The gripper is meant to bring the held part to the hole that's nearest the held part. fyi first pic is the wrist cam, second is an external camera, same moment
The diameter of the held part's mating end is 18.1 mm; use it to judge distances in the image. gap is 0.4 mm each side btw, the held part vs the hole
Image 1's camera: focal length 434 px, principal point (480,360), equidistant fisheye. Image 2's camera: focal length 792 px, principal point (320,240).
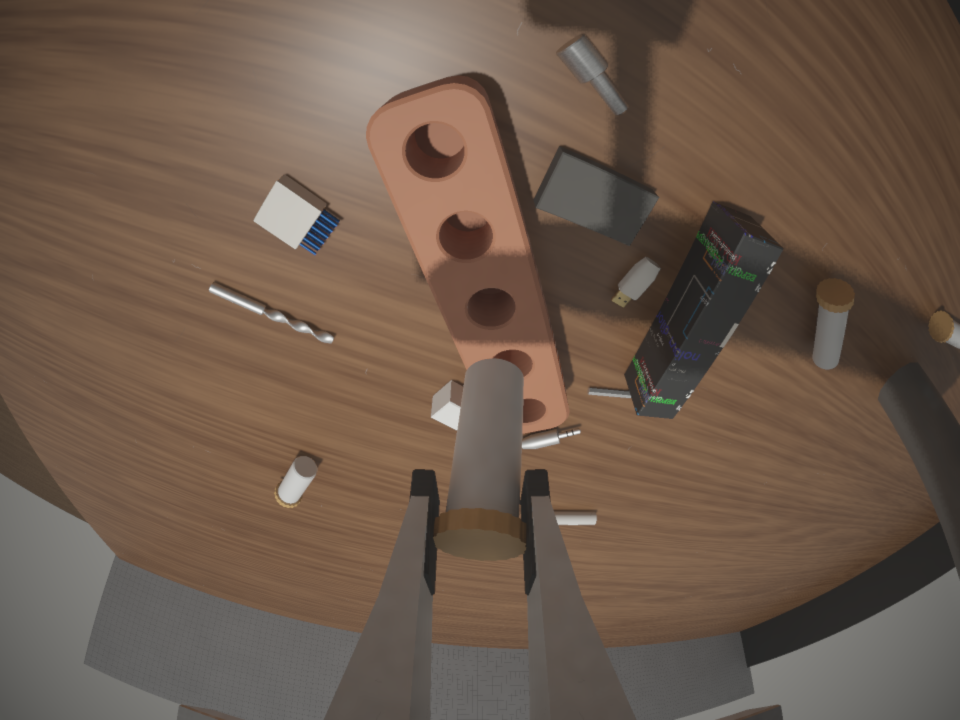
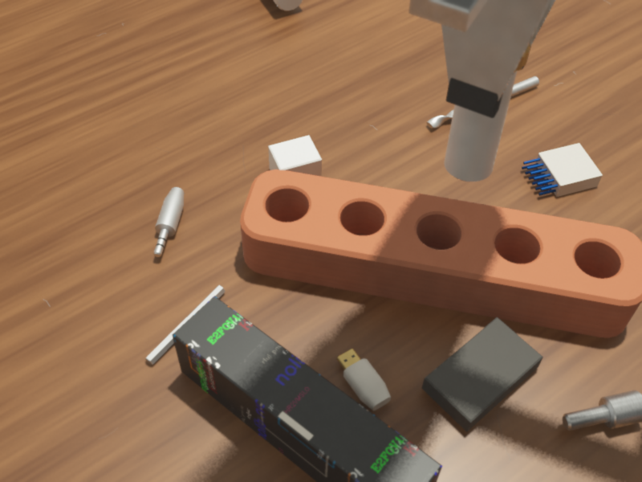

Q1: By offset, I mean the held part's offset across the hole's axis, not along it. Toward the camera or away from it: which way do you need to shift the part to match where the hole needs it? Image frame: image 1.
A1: Away

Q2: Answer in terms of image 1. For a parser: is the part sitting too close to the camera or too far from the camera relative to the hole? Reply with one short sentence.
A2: It is too close to the camera.

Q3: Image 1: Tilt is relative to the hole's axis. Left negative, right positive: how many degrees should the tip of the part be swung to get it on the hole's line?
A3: -5.0°

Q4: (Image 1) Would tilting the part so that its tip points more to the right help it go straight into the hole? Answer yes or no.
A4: no

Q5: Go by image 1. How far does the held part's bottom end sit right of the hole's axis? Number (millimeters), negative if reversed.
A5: +0.3

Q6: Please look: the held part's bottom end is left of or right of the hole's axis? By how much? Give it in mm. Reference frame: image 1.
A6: 0.3 mm right

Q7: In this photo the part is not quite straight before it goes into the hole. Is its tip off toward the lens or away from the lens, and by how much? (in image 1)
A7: Toward the lens, 2.1°
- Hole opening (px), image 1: (491,309)
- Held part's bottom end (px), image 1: (494,376)
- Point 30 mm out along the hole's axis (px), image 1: (493,363)
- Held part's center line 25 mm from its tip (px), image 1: (488,445)
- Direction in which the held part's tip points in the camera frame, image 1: [0.09, -0.71, 0.70]
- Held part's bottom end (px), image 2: (468,167)
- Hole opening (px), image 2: (439,230)
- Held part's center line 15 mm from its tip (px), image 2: (474,135)
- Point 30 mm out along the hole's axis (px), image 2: (450,182)
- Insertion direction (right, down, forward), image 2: [-0.02, 0.60, 0.80]
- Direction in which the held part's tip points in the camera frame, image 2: [-0.02, 0.68, 0.74]
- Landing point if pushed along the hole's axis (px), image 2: (451,235)
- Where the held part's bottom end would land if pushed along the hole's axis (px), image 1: (491,298)
